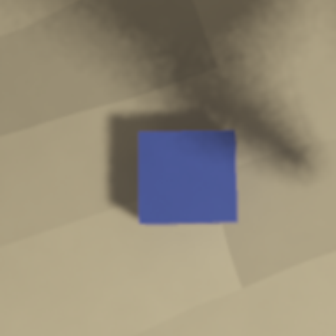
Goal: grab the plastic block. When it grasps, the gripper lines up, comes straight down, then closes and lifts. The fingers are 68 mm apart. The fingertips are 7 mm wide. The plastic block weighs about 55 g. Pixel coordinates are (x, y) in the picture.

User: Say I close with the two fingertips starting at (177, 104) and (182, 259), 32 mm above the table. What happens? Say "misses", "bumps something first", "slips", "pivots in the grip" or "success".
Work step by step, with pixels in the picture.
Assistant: Way in: clear.
The fingers overlap it by 5 mm from their tips.
Width at the pads: 39 mm
Once gripped, the pads press on it head-on.
Weight: about 55 g
Center of mass: (190, 179), 4 mm horizontally from the middle of where it's gripped
The pads can hold that.
Answer: success
